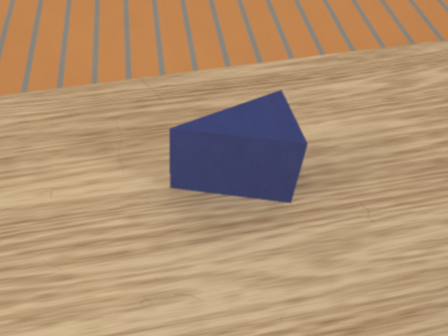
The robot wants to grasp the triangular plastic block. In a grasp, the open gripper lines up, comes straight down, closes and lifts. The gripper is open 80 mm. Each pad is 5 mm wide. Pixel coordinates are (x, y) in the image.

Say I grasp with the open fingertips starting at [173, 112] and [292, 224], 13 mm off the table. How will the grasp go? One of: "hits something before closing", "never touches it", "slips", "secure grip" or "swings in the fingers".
secure grip
